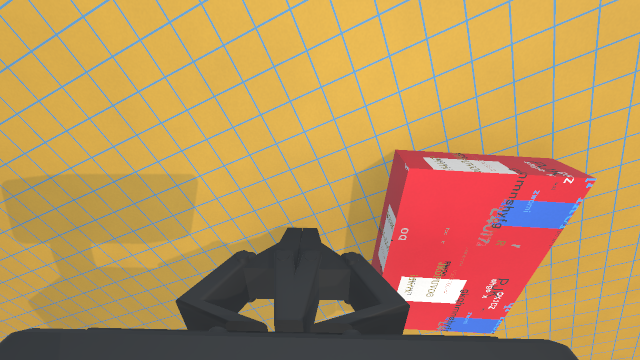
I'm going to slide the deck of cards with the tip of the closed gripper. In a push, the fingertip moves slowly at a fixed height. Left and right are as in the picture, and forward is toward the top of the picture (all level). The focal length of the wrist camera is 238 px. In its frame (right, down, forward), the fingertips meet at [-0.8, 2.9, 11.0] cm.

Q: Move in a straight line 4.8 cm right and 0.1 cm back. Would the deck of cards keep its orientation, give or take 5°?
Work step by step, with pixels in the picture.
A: The push goes from [302, 242] to [406, 245].
In the picture, it goes mostly right.
The center of mass is at [450, 252]. Projected to the push's height, it's at [446, 247].
The push's line passes through the center of mass.
Pushing right, through the center of mass, slides it with almost no turn.
Answer: Yes
